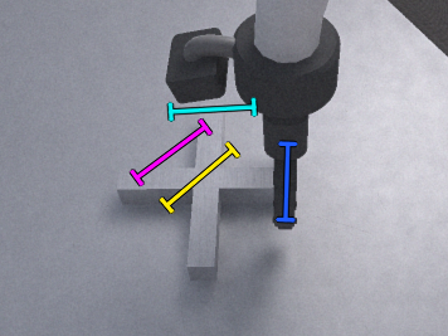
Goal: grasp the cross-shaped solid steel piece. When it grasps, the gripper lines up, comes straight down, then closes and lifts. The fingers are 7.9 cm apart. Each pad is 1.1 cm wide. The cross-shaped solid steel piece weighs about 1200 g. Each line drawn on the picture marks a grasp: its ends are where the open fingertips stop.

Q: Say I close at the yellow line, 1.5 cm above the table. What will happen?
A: It's held firmly, and lifts cleanly.
